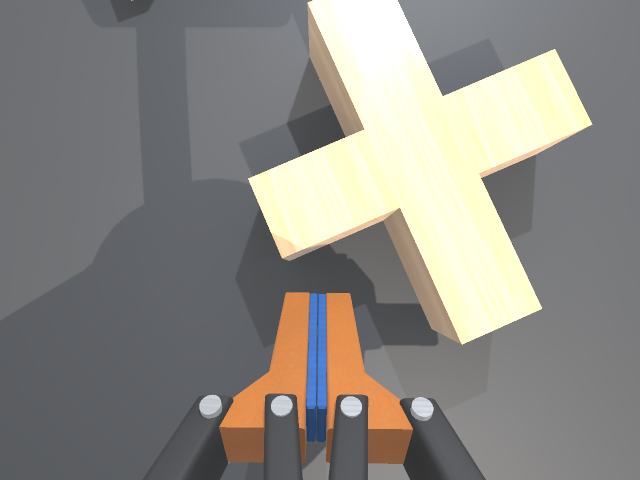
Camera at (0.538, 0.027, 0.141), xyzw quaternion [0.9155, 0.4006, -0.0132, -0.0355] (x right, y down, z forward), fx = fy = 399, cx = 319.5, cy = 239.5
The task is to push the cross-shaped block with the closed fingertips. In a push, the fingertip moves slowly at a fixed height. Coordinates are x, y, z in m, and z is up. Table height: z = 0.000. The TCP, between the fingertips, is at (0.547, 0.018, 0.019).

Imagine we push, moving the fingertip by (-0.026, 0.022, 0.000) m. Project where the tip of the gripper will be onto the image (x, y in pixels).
(313, 197)

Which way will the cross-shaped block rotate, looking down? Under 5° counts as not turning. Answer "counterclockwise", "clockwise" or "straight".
clockwise

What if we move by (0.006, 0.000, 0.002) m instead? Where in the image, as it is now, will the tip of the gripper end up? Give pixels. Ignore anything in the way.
(331, 326)
